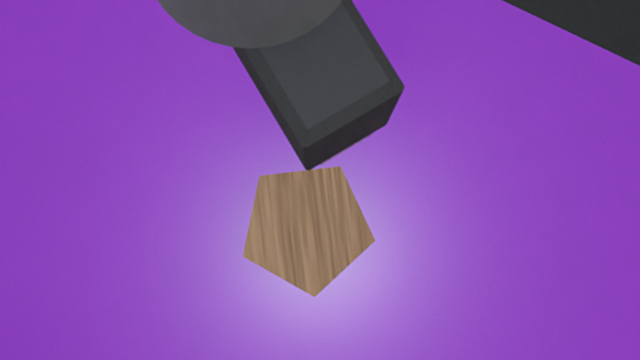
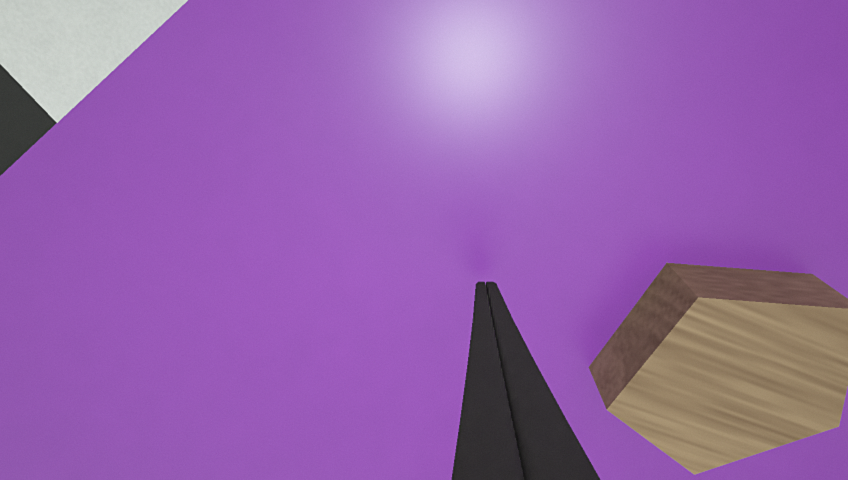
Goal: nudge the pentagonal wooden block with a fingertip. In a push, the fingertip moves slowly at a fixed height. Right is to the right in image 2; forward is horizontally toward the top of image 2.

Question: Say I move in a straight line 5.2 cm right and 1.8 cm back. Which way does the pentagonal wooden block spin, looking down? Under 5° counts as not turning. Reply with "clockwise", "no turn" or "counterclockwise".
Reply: no turn

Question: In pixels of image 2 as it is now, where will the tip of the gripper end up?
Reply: [698, 356]

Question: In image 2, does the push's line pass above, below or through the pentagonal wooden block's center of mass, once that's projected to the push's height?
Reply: Through it
